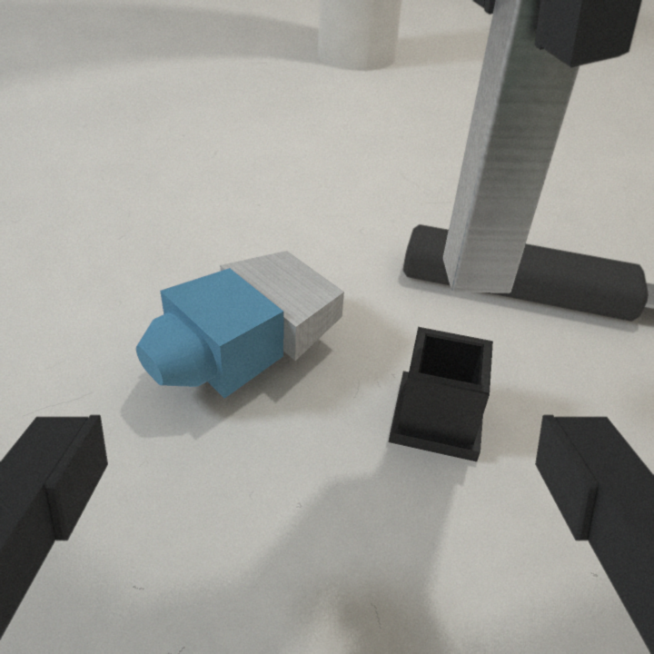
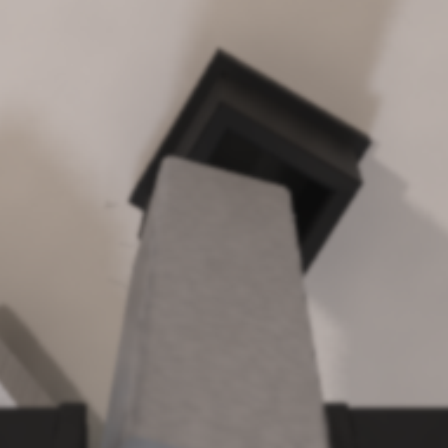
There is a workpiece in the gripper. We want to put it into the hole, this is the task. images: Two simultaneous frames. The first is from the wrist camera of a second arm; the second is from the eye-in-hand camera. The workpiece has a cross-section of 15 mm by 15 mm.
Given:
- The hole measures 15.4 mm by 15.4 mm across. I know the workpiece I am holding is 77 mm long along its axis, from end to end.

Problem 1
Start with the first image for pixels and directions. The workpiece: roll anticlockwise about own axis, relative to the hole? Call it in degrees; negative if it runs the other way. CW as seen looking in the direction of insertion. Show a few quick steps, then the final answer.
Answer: Across its leading end, its midline runs from [446, 273] to [505, 274]
Matched to the hole, that would run from [446, 268] to [505, 279]
So it's rolled about 15° anticlockwise
Answer: +15
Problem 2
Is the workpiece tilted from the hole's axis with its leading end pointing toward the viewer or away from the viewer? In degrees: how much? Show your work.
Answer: Leading end at [476, 273]
50 mm back along its center line: [525, 77]
If it were straight, that would be at [525, 76]
The difference has a component of 1.4 px toward the viewer
At about 1.7 px/mm, that's 1.4 / 1.7 = 0.8 mm
Its rear end leans asin(0.8 / 50) = 1° that way, so its leading end points away from the viewer
Answer: away, 1°
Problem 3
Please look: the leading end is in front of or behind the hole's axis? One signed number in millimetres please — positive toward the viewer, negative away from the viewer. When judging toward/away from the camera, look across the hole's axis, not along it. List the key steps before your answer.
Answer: The first image: leading end at [476, 273], hole at [452, 357]
The second image: leading end at [210, 233], hole at [249, 211]
Let g be the gap along the axis, d the offset away from the first image's camera, and s the offset to the right in the first image
s ≈ 0.8 mm
In the first image it looks 22.3 mm out along the axis: 0.74 g + 0.67 d = 22.3
In the second image it looks 2.4 mm out along the axis: 0.26 g - 0.57 d - 0.78 s = 2.4
Solving: g = 24.7 mm, d = 6.0 mm
Answer: -6.0
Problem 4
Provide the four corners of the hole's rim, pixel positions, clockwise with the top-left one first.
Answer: [427, 334], [482, 344], [478, 383], [420, 371]
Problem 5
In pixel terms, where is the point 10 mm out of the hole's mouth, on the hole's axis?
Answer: [458, 330]
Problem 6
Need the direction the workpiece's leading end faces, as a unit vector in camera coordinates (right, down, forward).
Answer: [-0.04, 0.74, 0.67]
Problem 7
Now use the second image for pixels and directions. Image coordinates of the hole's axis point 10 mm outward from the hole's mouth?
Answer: [250, 233]
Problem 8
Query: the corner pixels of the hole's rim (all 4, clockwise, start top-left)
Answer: [229, 132], [331, 191], [270, 289], [168, 231]
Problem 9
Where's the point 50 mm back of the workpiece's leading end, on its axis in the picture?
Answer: [207, 405]
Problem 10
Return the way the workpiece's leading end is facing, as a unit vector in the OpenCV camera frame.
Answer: [0.01, -0.25, 0.97]
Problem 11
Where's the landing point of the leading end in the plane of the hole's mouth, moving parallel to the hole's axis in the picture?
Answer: [214, 180]
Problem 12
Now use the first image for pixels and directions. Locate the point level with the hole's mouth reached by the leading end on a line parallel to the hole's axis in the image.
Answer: [458, 344]
